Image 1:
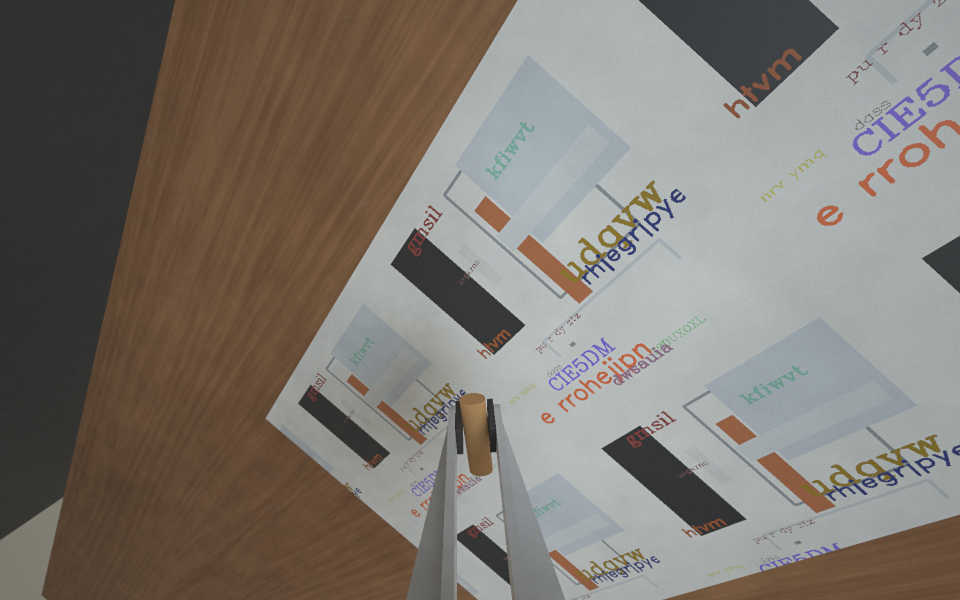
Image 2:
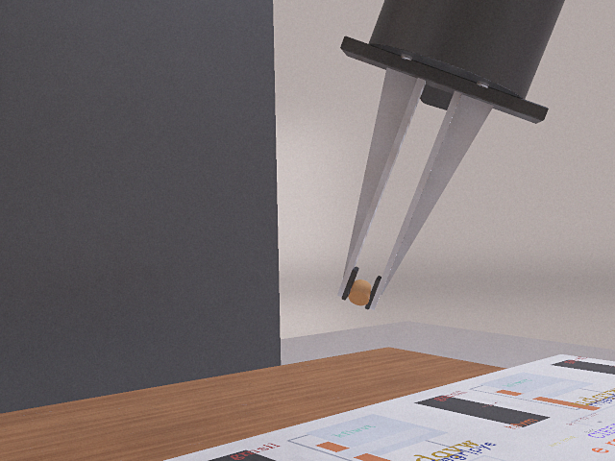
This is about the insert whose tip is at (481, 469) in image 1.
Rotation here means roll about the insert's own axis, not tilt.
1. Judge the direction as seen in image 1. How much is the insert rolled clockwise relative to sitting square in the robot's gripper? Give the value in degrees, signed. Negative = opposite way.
6

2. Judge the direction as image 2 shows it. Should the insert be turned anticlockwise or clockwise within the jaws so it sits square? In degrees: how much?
clockwise, 6°

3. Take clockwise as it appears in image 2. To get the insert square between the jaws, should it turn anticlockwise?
no

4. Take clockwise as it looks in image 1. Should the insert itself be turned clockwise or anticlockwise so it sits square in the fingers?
anticlockwise
